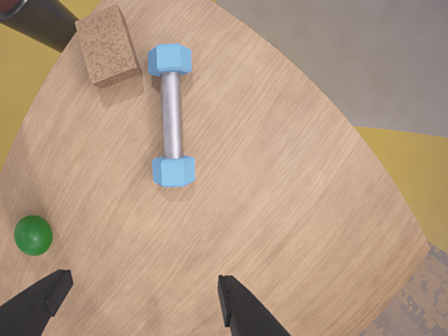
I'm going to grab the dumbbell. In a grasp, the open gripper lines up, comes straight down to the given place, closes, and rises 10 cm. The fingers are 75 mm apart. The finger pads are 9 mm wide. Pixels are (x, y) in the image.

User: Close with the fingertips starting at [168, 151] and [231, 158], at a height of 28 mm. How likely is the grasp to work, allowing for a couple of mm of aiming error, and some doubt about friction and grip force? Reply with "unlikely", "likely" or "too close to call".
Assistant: unlikely
